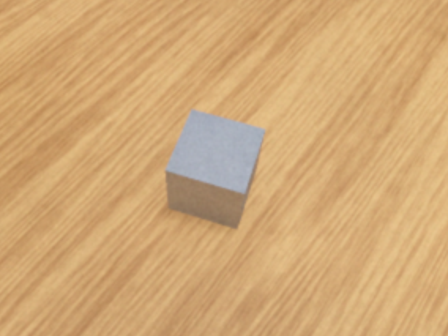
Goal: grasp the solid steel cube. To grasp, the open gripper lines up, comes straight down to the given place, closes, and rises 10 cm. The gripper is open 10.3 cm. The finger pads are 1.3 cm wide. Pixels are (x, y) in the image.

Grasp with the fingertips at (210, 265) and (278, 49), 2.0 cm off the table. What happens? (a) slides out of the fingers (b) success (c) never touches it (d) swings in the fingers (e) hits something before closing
b
